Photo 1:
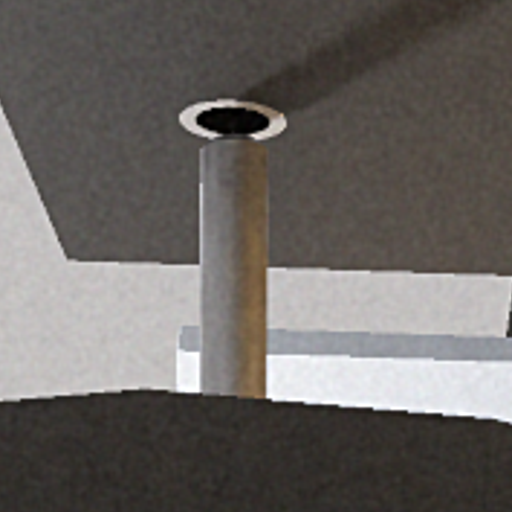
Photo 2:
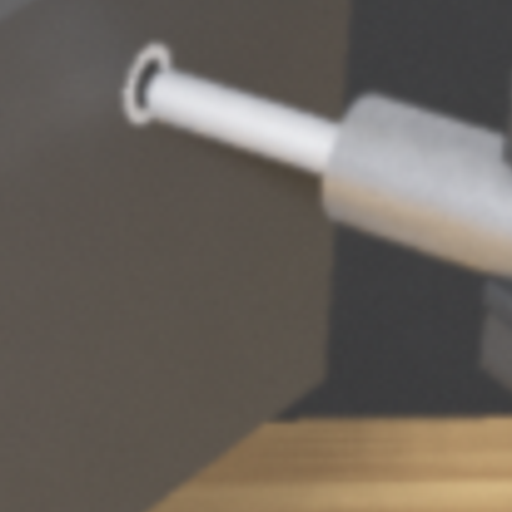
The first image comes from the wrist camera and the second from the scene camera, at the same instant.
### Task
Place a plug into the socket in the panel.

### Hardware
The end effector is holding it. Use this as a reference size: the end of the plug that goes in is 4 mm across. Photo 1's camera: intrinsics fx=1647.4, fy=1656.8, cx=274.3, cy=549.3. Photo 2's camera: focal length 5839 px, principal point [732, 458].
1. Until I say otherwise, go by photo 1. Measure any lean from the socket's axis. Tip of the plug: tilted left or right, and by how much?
Left by 2°
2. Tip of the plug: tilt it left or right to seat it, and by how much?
Right by 2°
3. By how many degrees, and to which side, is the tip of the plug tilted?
2° to the left
